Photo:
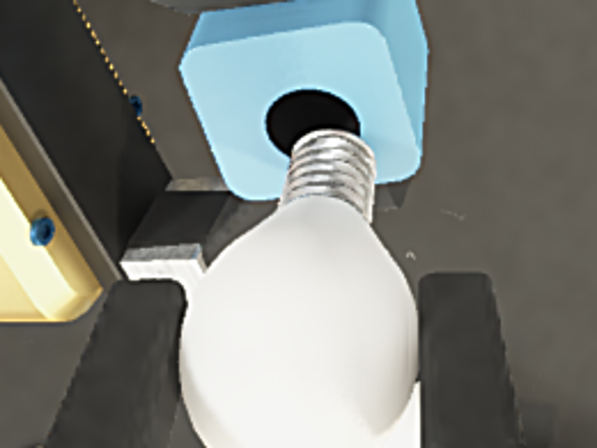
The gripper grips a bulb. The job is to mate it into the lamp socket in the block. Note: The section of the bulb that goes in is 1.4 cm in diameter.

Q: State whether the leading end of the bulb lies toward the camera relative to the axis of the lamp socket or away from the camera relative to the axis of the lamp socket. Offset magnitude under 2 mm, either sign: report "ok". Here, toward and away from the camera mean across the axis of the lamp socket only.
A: Away

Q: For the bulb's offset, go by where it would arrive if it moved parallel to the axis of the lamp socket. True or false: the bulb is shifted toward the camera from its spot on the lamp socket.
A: False

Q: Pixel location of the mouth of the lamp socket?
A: [312, 127]

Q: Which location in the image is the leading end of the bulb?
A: [333, 160]

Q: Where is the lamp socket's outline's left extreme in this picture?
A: [265, 118]

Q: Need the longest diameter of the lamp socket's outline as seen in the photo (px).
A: 97 px

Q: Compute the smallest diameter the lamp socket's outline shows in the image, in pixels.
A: 75 px

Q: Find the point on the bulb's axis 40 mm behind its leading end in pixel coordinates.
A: [290, 407]

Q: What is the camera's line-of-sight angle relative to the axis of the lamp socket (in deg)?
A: 43 degrees

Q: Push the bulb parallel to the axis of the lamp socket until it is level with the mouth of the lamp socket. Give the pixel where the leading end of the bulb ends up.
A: [334, 157]

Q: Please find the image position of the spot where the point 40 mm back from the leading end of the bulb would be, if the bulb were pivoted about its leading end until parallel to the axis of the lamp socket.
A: [290, 407]

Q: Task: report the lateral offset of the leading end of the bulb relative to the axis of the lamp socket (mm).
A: 6.7 mm
